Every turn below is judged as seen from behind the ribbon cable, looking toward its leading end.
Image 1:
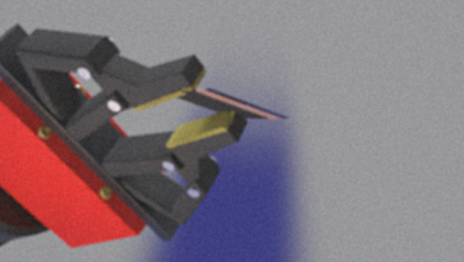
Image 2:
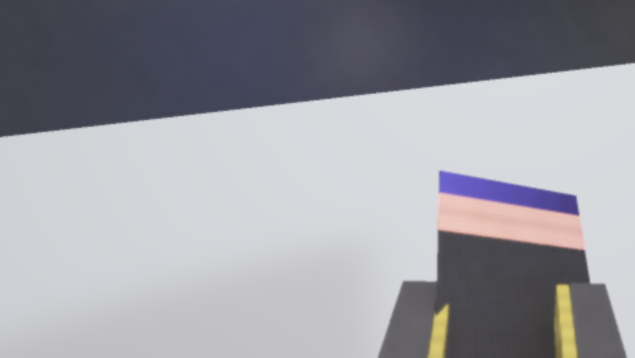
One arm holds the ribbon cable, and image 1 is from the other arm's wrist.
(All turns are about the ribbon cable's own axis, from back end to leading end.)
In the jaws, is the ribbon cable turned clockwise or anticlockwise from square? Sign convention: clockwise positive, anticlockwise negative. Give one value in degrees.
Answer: 29

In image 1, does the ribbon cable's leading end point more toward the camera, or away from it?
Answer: Toward
